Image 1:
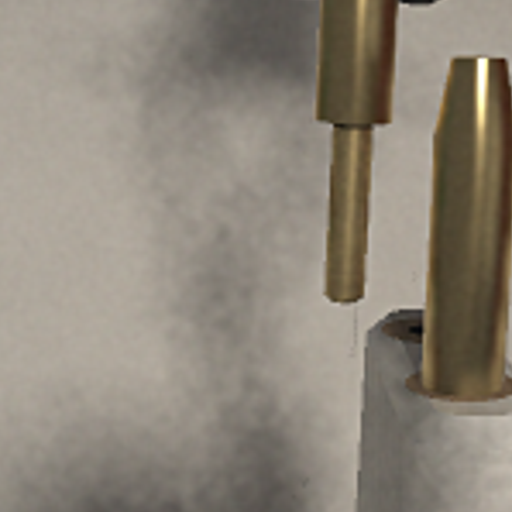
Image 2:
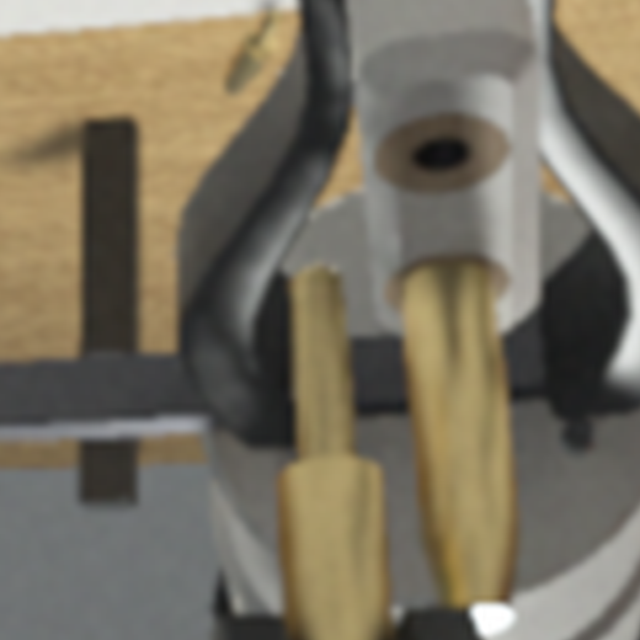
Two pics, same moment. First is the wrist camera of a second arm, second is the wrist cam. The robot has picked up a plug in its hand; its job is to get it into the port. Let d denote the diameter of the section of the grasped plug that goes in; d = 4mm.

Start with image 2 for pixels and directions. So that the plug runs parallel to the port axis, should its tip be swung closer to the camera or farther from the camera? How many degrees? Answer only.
0°

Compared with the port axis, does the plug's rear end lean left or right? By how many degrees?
1° right

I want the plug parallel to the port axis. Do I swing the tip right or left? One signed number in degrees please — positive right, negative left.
1

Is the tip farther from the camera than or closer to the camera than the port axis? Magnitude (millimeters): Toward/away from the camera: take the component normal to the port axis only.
7.2 mm farther

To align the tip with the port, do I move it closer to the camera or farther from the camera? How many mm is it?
7.2 mm closer
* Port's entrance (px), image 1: (431, 330)
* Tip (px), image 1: (343, 300)
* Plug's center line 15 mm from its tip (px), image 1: (351, 151)
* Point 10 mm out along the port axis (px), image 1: (436, 239)
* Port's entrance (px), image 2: (441, 154)
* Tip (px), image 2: (317, 274)
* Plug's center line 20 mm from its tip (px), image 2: (330, 504)
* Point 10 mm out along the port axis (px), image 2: (453, 264)
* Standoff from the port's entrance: 5.1 mm
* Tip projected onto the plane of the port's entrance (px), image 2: (314, 220)
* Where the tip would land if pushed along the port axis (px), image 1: (341, 349)

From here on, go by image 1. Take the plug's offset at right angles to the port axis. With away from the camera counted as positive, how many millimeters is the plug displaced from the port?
-8.5 mm

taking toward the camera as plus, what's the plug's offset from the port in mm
+8.5 mm
